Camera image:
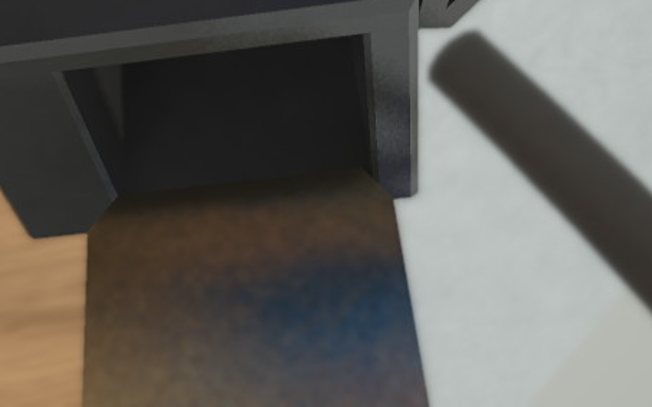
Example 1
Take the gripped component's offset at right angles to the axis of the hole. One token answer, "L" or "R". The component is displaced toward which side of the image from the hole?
R
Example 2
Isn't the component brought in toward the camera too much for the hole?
No
